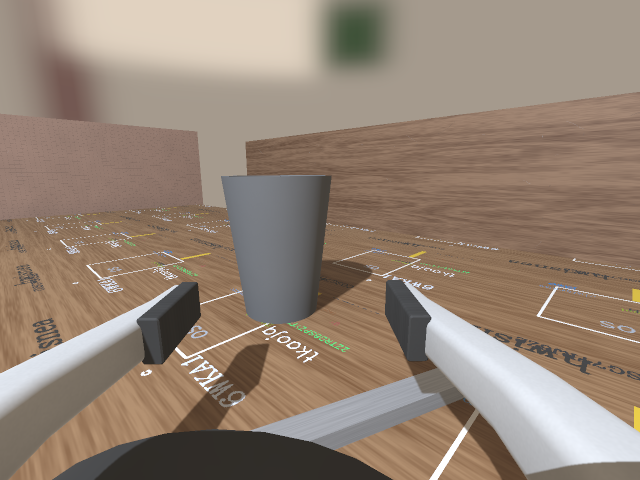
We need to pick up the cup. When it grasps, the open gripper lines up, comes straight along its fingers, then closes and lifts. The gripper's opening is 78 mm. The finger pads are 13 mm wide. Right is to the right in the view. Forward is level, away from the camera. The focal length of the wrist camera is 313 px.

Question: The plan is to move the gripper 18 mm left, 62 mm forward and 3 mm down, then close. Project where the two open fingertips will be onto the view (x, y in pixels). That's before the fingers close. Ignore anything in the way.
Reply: (208, 263) and (335, 262)

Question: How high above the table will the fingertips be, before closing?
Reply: 43 mm

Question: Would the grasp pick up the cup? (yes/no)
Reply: no
